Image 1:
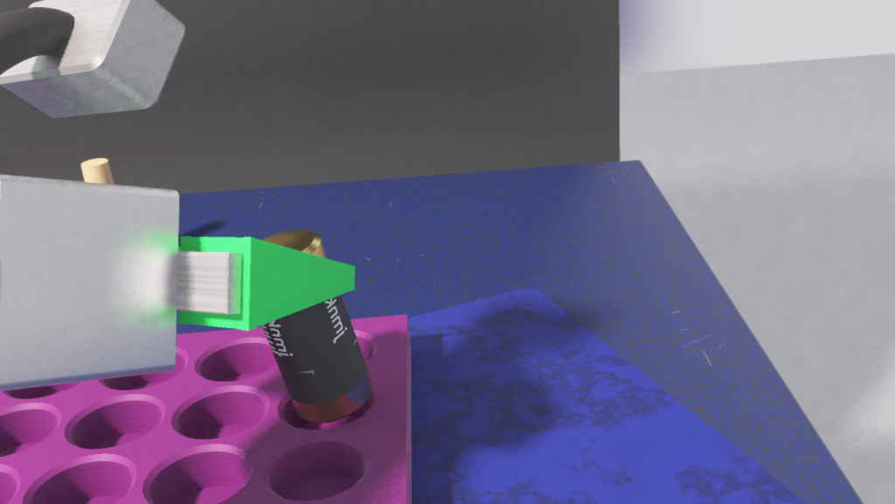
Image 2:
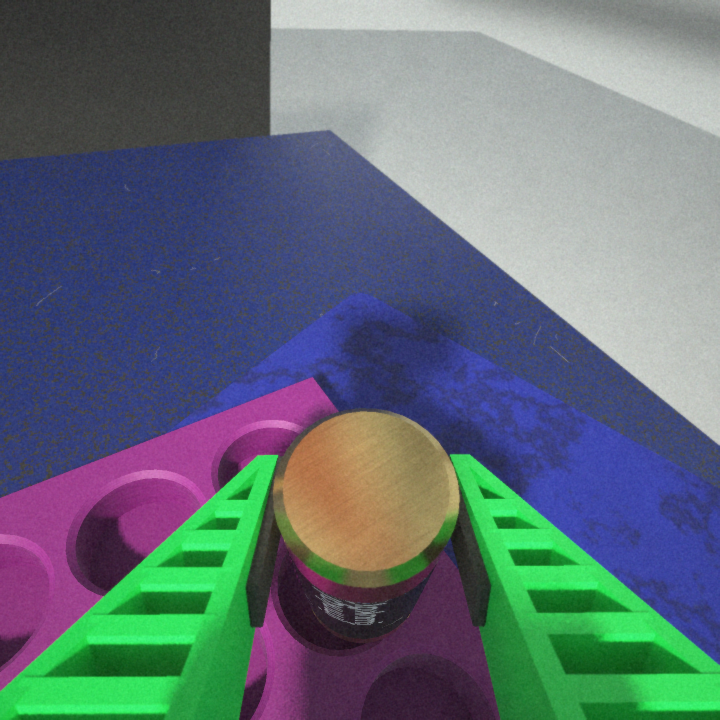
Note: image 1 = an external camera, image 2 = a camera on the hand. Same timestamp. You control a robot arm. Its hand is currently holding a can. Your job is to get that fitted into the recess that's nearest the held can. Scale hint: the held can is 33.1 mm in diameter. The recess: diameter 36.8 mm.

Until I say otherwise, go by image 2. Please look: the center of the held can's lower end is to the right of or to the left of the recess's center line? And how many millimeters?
right, 6.4 mm

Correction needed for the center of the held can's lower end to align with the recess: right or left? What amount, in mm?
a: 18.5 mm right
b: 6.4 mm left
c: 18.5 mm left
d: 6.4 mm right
b

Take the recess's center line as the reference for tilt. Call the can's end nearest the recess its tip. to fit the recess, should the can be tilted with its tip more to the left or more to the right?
left

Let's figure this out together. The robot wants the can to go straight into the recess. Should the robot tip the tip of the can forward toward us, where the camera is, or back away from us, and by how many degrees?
Forward toward us, 9 degrees.

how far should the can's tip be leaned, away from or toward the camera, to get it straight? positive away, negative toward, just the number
-9°
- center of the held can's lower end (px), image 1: (336,400)
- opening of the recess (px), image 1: (326,401)
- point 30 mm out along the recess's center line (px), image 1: (316,338)
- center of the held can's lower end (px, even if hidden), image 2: (361,580)
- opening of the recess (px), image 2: (339,579)
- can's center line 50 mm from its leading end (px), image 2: (364,525)
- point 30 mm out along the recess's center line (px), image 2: (352,536)
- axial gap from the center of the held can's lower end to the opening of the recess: 2.8 mm
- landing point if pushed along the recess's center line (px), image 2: (360,583)
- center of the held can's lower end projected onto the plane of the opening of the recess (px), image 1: (336,406)
